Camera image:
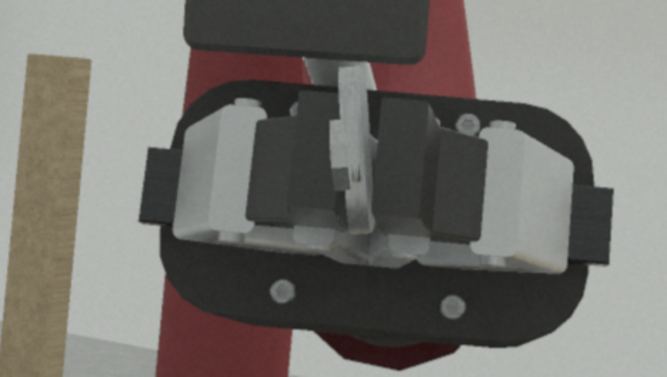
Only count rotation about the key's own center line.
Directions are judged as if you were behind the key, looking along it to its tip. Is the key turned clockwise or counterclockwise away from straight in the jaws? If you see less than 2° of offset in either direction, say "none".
clockwise
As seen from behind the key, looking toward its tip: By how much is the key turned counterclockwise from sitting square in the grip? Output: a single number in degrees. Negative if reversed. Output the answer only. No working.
-8.9
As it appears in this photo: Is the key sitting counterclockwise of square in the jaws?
yes
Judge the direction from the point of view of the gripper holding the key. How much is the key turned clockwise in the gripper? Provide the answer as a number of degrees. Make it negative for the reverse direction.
8.9
